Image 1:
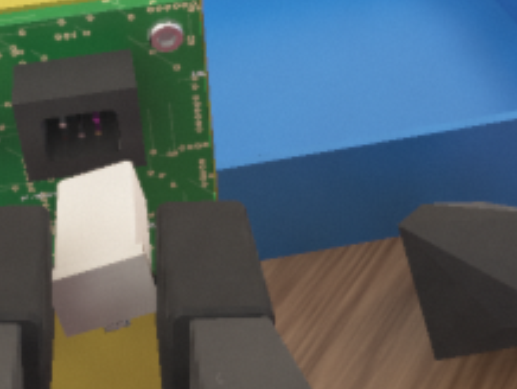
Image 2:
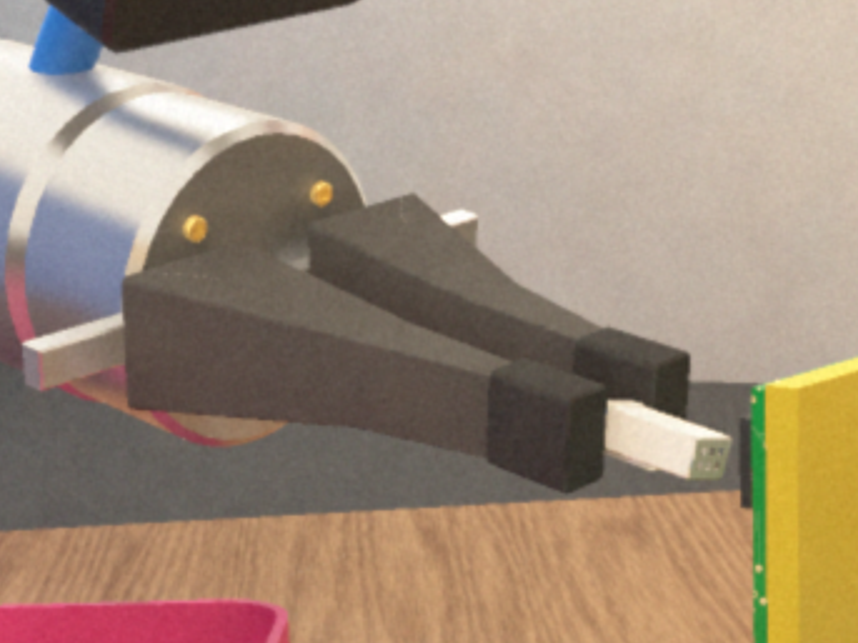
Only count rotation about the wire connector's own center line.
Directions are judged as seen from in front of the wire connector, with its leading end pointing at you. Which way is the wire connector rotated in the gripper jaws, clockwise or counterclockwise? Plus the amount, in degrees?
18° clockwise
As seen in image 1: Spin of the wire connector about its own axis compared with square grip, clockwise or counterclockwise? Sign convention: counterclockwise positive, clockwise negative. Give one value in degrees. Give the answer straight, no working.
18
